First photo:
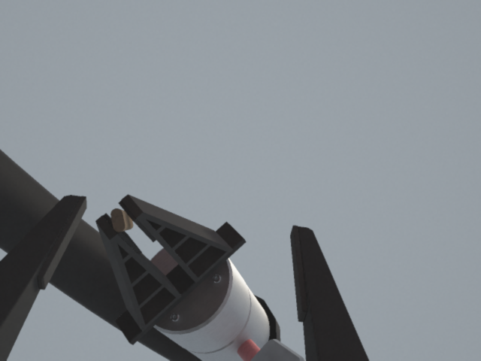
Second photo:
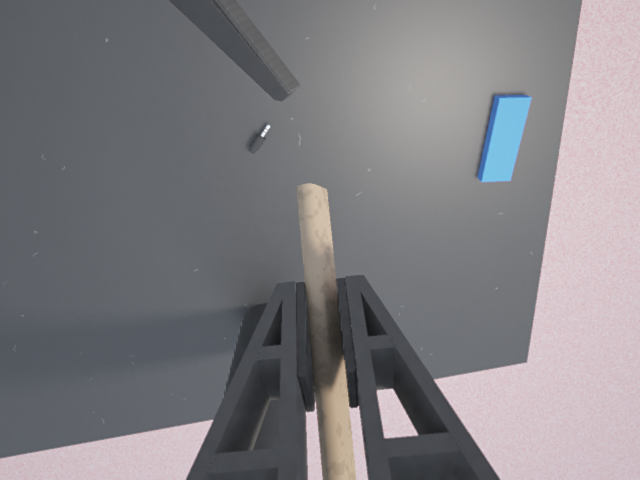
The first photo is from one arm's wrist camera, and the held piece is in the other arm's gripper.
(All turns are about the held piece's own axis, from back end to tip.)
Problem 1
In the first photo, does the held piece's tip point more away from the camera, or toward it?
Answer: toward
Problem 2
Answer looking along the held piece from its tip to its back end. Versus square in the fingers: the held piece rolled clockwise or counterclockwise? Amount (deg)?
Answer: clockwise, 28 degrees
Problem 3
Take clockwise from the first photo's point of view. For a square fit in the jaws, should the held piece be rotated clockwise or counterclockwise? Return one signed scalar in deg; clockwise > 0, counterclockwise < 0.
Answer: -28
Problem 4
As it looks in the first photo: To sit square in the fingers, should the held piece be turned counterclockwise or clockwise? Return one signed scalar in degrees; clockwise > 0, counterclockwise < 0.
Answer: -28
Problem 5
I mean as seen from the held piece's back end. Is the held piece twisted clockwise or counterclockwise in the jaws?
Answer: counterclockwise
